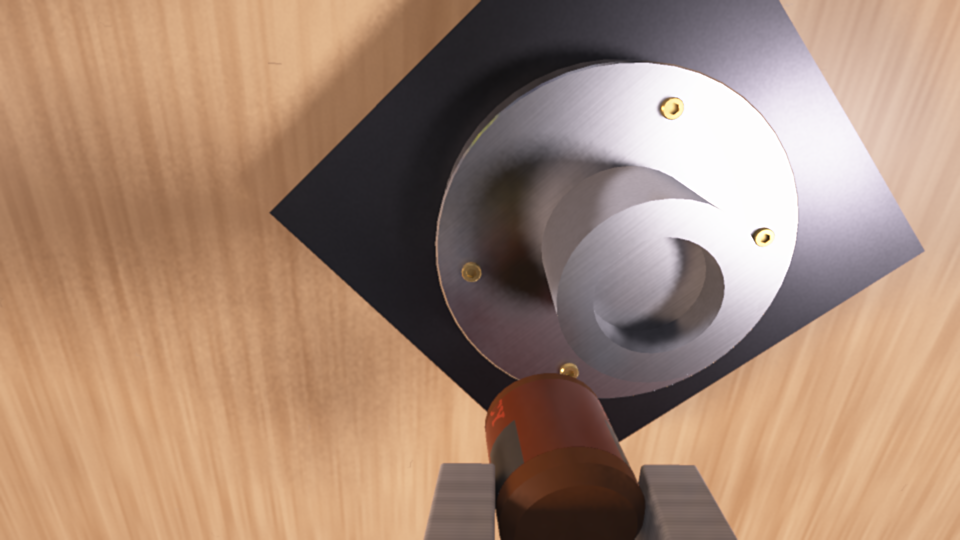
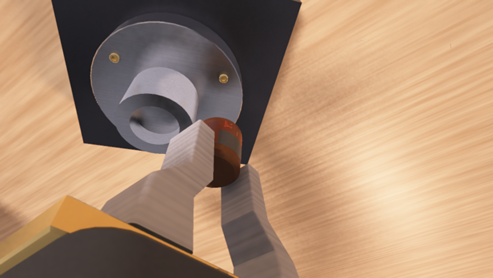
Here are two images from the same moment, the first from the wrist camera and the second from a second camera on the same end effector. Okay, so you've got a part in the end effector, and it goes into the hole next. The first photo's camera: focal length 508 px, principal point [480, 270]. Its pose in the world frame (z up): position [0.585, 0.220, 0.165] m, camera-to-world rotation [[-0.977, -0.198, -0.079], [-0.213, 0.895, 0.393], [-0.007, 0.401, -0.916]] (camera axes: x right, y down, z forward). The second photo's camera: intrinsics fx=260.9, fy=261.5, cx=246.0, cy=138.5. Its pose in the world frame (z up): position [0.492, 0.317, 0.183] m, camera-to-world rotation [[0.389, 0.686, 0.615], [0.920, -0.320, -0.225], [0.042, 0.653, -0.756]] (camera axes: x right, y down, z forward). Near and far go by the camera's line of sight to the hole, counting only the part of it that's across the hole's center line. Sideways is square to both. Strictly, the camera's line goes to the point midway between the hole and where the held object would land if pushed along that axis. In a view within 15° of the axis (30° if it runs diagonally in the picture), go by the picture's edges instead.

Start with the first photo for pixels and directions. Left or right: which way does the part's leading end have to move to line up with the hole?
Right
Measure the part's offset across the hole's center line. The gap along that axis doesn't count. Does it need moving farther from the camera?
No.
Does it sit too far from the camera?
Yes.
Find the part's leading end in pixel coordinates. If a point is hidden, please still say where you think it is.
[541, 415]
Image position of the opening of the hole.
[658, 298]
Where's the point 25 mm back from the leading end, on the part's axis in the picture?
[575, 531]
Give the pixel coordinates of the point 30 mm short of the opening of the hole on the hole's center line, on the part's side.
[737, 411]
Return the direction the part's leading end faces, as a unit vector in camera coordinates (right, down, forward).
[-0.08, -0.39, 0.92]
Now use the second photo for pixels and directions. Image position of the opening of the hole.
[154, 126]
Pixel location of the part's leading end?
[219, 134]
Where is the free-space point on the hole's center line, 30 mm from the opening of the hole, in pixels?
[137, 175]
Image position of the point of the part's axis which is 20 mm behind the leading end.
[214, 163]
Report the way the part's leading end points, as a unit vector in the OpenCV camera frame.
[0.02, -0.60, 0.80]
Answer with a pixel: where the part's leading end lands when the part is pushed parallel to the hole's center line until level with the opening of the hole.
[219, 129]
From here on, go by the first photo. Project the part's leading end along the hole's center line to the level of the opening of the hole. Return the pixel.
[539, 403]
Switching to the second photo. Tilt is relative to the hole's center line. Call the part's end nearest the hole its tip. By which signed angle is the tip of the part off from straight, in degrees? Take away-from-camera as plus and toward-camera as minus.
+2°
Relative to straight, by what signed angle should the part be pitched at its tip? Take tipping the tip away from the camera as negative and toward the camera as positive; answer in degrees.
+2°
